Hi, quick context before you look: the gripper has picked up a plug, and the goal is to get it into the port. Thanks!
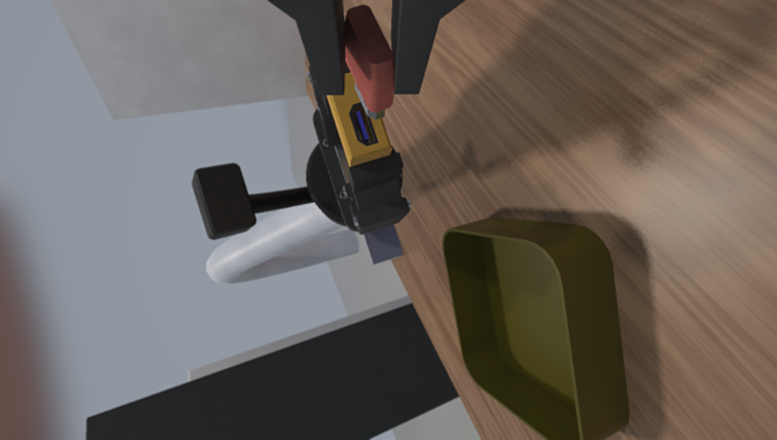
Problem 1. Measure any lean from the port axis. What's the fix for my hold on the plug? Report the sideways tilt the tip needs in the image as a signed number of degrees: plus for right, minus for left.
-3°
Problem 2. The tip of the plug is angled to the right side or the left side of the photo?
It is angled to the right side.
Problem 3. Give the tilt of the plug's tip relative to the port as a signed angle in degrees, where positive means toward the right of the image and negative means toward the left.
+3°
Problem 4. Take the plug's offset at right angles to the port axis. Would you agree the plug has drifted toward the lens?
Yes
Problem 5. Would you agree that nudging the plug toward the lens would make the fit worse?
Yes
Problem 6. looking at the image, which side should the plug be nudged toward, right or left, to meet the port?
left
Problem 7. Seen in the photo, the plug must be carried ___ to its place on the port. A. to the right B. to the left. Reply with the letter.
B
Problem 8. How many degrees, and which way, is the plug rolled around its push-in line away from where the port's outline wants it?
4° counterclockwise.
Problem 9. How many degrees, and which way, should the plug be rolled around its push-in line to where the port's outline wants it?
4° clockwise.
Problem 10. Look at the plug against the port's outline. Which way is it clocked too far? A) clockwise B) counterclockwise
B
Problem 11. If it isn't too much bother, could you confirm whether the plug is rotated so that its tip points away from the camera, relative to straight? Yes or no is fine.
No
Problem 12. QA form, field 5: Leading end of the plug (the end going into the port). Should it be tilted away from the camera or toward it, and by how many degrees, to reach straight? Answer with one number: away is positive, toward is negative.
11°
